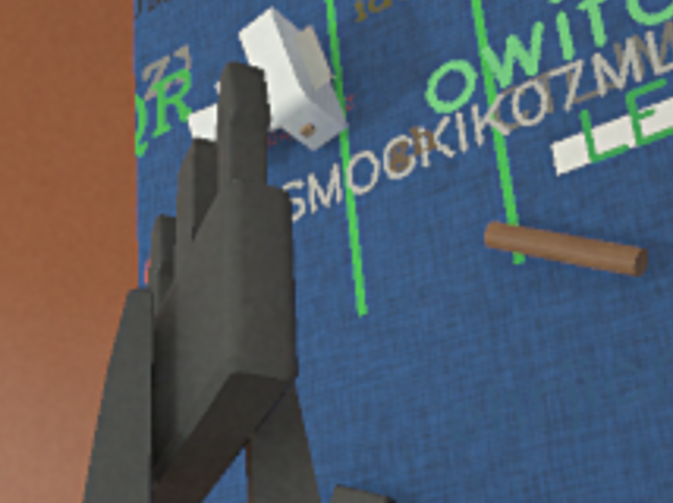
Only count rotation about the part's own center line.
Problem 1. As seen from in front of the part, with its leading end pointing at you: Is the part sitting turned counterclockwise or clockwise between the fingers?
counterclockwise
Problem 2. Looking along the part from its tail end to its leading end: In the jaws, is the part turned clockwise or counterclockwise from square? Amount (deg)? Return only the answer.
clockwise, 16.7 degrees
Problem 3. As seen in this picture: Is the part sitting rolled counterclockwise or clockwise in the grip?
clockwise
